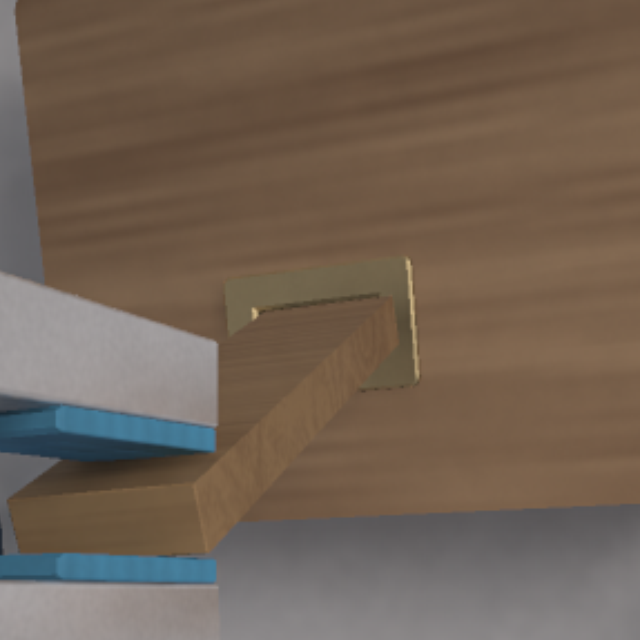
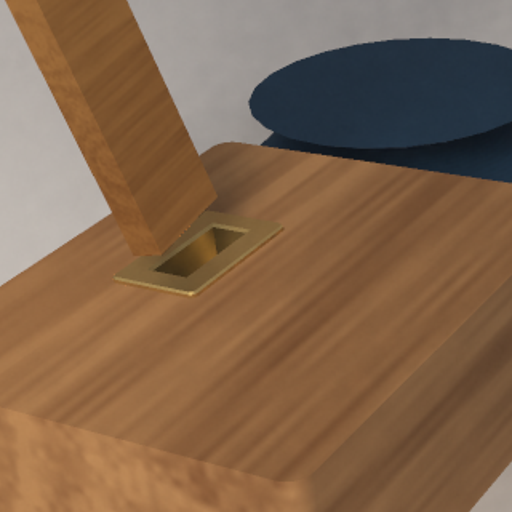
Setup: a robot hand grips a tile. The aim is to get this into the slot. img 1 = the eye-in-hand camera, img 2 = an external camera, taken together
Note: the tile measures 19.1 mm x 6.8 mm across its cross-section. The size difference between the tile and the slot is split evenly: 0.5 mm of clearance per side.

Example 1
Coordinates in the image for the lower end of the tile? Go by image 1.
[331, 327]
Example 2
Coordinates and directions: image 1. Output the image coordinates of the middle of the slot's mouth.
[317, 330]
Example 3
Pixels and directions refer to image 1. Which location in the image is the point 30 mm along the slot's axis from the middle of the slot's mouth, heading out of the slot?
[220, 332]
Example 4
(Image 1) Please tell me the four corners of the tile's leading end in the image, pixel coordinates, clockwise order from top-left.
[264, 311], [392, 295], [399, 343], [272, 357]
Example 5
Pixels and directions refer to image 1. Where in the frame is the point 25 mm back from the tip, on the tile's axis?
[285, 367]
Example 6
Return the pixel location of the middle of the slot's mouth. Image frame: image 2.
[199, 249]
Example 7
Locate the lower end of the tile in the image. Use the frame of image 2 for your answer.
[176, 226]
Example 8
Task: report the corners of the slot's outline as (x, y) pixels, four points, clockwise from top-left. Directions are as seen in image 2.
[151, 268], [212, 224], [246, 230], [185, 275]
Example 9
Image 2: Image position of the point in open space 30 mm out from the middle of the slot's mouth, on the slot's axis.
[177, 98]
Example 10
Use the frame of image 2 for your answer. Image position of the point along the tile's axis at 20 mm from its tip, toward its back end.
[131, 132]
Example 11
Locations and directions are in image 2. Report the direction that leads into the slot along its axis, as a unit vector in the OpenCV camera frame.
[0.09, 0.86, 0.50]
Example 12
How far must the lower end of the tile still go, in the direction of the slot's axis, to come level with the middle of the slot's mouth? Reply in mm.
7.2 mm
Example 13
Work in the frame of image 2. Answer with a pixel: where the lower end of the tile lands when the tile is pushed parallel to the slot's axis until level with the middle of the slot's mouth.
[182, 262]
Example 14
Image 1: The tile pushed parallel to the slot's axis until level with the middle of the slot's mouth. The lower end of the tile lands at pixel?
[352, 326]
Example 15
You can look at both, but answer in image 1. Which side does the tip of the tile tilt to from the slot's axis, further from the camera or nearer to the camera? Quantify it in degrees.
10.7 deg further
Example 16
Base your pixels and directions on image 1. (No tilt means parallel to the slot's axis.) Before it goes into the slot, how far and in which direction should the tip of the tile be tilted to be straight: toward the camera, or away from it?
10.7° toward the camera
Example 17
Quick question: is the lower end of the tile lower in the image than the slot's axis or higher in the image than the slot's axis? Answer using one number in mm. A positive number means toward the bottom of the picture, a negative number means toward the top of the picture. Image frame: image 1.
-0.5
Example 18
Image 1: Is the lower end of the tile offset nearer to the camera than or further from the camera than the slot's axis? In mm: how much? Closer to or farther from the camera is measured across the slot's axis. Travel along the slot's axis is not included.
5.7 mm nearer
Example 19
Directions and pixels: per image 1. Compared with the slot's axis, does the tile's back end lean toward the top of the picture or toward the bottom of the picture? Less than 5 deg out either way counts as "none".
down
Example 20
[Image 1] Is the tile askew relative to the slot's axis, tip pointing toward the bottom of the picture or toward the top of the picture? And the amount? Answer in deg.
11.7 deg up
